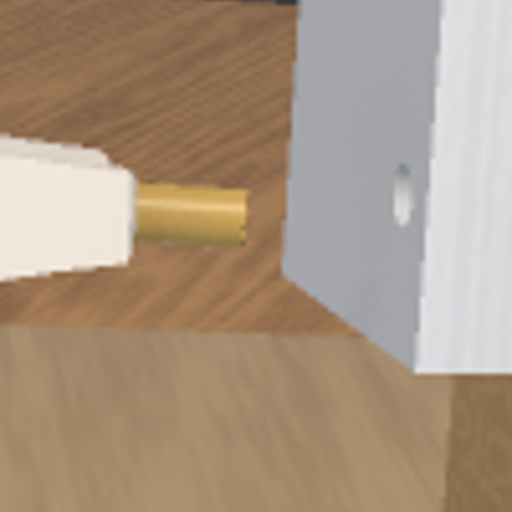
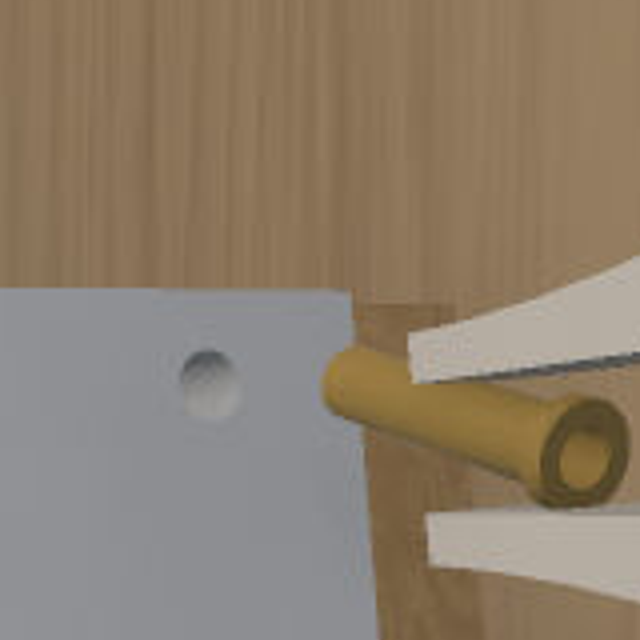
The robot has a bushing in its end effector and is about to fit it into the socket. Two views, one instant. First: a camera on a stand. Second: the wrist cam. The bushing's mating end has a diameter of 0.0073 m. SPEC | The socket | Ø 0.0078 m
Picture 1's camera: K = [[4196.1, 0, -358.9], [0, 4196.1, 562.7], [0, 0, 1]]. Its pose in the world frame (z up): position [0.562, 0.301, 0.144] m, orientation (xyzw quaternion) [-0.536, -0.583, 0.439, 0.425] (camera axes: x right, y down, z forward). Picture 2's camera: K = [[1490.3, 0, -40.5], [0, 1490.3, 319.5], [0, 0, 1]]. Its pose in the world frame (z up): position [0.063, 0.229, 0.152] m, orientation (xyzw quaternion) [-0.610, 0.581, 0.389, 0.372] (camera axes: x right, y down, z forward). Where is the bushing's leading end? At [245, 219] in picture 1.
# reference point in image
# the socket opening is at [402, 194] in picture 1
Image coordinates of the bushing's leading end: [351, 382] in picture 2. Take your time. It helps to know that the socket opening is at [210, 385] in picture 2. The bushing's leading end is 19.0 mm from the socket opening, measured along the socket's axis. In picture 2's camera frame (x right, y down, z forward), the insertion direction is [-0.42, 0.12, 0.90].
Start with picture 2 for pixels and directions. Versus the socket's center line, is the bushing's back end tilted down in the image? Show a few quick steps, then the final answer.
Tip at [351, 382]
20 mm back along its center line: [503, 431]
If it were straight, that would be at [505, 362]
The difference has a component of 68.7 px down in the image
At about 11.81 px/mm, that's 68.7 / 11.81 = 5.8 mm
Its back end leans asin(5.8 / 20) = 17° that way, so its tip points up in the image
Answer: yes
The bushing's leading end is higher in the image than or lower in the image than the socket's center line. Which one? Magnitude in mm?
lower, 1.7 mm
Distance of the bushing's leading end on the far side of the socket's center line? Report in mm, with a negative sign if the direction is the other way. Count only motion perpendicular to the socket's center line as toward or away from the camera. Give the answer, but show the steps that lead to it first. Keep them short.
Picture 2: tip at [351, 382], socket at [210, 385]
Picture 1: tip at [245, 219], socket at [402, 194]
Let g be the gap along the axis, d the offset away from picture 2's camera, and s the offset downward in picture 2
s ≈ 1.7 mm
In picture 2 it looks 13.5 mm out along the axis: 0.57 g + 0.82 d - 0.01 s = 13.5
In picture 1 it looks 18.8 mm out along the axis: 0.96 g + 0.02 d + 0.28 s = 18.8
Solving: g = 19.0 mm, d = 3.3 mm
Answer: +3.3
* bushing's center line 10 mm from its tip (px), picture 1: [163, 214]
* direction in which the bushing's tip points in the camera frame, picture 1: [0.98, 0.08, -0.17]
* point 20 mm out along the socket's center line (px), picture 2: [329, 368]
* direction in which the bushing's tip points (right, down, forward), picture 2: [-0.41, -0.17, 0.90]
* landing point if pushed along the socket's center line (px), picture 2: [237, 397]
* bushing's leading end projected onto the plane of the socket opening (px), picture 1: [397, 220]
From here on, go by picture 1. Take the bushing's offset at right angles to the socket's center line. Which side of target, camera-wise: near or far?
Far.
